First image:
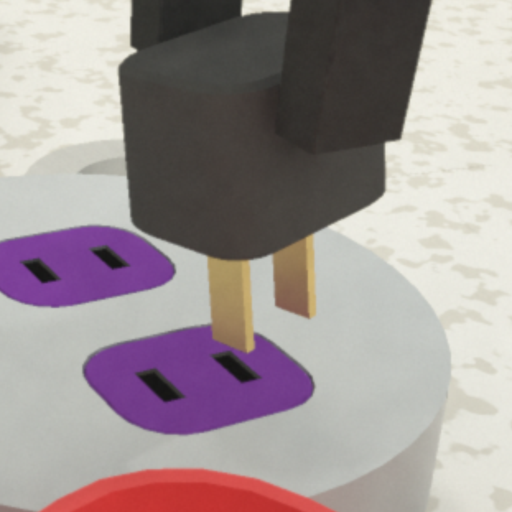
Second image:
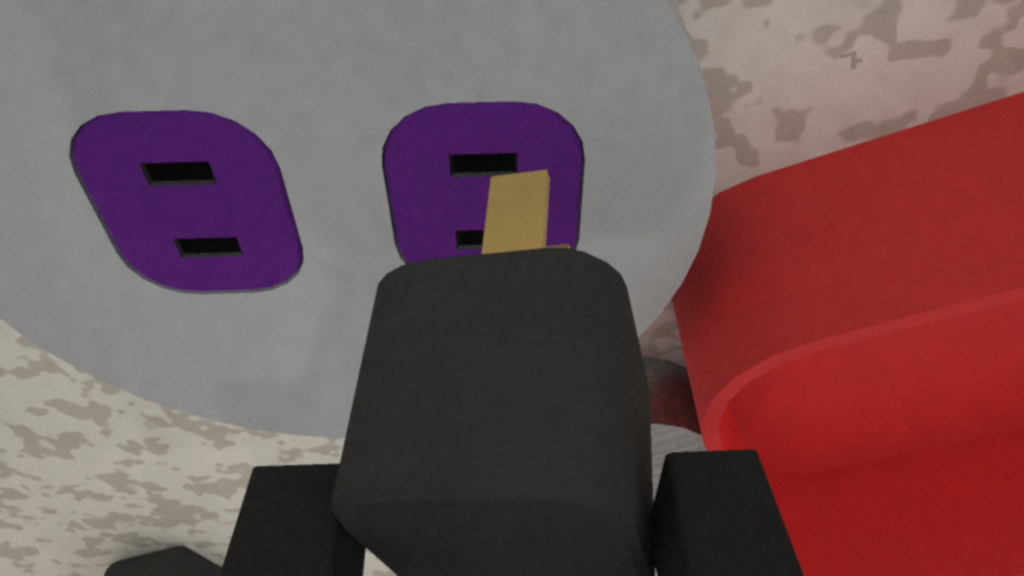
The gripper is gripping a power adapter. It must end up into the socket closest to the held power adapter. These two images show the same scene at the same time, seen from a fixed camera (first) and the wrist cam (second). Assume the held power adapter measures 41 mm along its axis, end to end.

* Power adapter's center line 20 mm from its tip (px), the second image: (522, 361)
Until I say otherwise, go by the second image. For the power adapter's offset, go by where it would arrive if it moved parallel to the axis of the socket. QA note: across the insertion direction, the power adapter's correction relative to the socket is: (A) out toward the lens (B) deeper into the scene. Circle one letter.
B
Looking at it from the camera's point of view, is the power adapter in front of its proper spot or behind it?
front
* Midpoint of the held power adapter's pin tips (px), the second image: (533, 213)
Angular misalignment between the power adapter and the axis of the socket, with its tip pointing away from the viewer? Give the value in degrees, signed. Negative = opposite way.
-6
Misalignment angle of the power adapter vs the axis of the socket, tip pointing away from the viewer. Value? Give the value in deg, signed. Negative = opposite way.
-6
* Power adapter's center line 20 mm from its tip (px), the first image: (258, 195)
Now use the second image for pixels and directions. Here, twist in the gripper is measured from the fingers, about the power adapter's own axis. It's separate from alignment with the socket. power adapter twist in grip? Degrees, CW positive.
-14°
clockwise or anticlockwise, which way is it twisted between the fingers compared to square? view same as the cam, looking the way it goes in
anticlockwise
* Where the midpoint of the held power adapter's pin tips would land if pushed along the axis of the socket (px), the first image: (258, 385)
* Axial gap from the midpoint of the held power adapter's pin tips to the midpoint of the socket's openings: 9.1 mm
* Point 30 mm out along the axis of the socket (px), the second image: (488, 395)
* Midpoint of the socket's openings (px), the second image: (485, 204)
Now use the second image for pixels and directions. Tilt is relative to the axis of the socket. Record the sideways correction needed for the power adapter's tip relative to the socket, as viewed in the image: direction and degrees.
Left, 6°
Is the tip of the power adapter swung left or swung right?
It's swung right.
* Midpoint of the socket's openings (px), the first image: (198, 375)
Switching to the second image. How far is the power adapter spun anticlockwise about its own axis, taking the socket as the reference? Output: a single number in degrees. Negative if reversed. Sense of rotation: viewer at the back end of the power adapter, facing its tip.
13
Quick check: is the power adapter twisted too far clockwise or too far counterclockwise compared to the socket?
counterclockwise
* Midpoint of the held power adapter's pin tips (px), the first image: (265, 329)
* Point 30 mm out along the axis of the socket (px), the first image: (217, 182)
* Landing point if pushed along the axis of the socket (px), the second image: (529, 163)
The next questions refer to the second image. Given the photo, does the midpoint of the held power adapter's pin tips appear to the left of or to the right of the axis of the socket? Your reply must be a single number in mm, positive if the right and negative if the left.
5.8
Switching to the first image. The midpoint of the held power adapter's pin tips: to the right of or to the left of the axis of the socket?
Right
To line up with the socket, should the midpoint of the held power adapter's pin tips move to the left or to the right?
Left
